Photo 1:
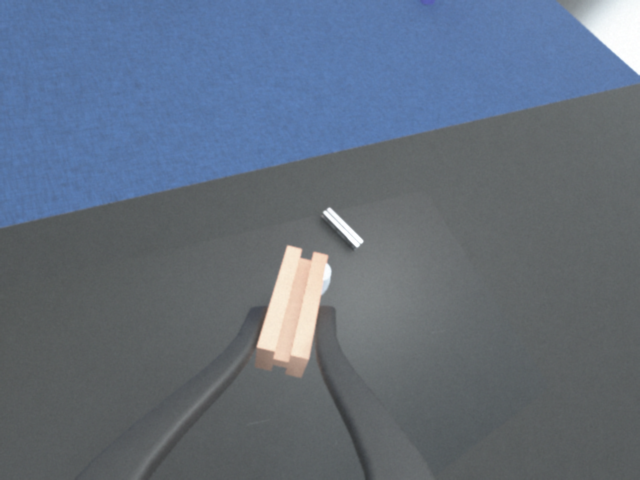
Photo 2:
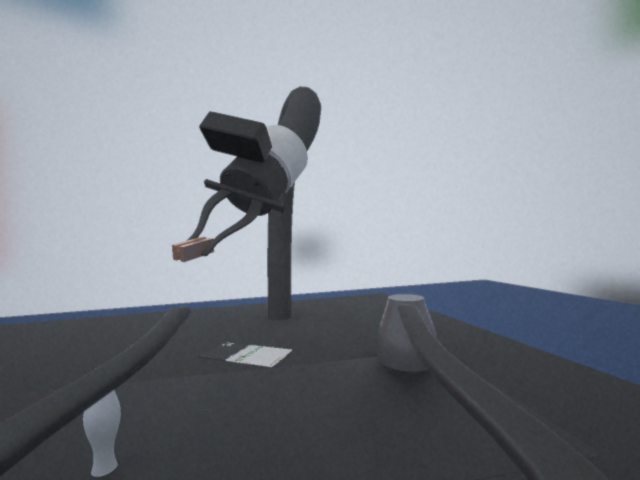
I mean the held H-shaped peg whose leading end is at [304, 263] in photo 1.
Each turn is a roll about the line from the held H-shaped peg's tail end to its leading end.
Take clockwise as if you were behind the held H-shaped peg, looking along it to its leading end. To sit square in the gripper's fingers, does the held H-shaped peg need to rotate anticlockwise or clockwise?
Anticlockwise
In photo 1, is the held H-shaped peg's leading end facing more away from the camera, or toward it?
Away
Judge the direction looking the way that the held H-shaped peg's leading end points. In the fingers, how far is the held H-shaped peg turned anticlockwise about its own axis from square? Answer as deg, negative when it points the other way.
-13
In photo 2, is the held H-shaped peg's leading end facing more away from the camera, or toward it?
Toward
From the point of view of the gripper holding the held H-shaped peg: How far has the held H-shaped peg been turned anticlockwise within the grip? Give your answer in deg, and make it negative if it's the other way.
-13
